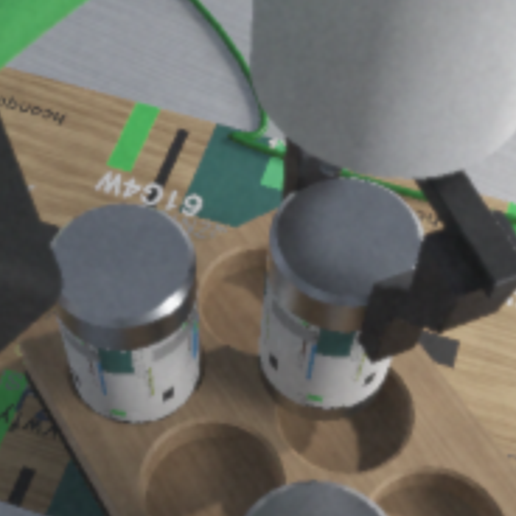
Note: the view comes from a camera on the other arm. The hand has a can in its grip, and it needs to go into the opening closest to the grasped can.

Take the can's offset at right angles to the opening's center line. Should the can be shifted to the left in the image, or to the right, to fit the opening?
It should be shifted to the right.
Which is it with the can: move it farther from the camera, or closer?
Move it closer to the camera, 14.0 mm.
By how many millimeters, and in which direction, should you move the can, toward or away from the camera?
14.0 mm toward the camera
